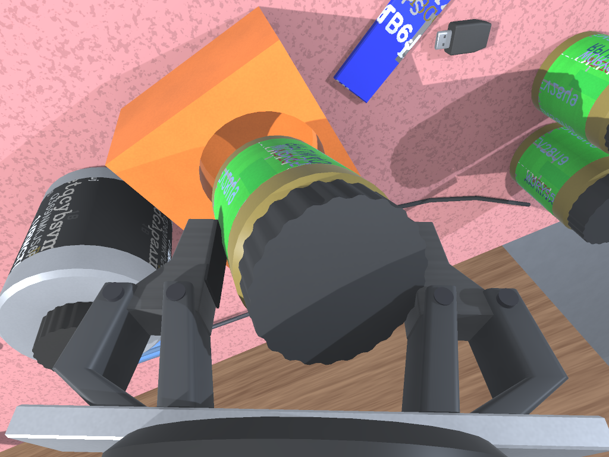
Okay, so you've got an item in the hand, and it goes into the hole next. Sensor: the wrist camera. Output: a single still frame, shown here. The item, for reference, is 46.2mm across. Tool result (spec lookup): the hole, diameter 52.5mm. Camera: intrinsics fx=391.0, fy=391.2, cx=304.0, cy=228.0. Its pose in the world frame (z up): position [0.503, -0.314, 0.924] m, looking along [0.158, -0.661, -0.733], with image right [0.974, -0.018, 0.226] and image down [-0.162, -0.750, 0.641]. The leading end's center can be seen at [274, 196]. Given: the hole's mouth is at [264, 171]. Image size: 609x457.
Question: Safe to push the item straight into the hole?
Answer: No. Tilt the item's rear end 8.1 deg left and 15.7 deg away from the camera, pivoting on its leading end. Then push it straight in.
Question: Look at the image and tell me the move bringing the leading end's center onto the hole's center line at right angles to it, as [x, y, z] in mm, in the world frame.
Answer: [-0.7, -1.5, 0.0]
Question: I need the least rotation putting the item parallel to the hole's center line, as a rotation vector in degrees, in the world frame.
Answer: [17, -6, 0]
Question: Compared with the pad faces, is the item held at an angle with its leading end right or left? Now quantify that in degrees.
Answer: left, 18.8 deg
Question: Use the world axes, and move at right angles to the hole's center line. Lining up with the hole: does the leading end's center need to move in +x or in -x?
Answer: -x
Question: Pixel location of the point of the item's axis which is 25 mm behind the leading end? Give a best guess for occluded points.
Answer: [292, 221]
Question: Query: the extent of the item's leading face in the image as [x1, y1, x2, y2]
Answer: [217, 140, 326, 247]
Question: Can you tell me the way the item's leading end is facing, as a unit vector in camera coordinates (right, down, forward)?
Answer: [-0.31, -0.38, 0.87]
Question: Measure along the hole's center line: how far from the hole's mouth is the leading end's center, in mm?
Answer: 20 mm
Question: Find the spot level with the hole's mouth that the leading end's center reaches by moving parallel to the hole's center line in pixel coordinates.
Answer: [266, 168]
